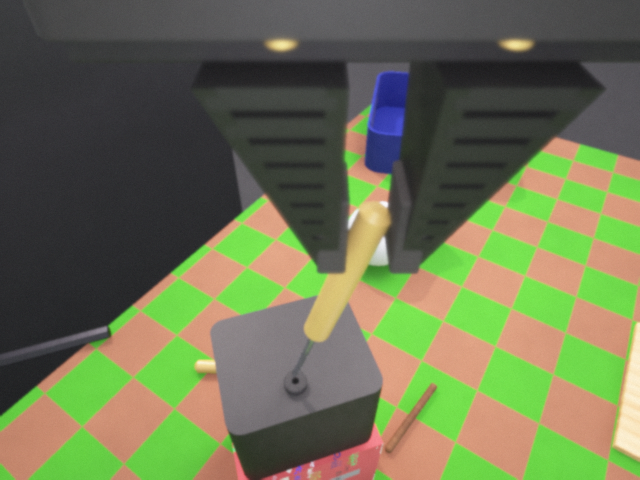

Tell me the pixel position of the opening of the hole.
[295, 380]
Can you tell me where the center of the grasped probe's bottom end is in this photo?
[292, 377]
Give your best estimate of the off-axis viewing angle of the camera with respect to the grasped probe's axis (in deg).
30.3°
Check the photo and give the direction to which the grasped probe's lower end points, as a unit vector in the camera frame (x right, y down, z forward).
[-0.28, 0.69, 0.67]
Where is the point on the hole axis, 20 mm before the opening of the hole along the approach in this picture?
[293, 352]
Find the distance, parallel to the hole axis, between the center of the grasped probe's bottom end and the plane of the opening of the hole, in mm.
3 mm
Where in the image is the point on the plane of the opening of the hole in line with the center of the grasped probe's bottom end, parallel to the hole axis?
[293, 380]
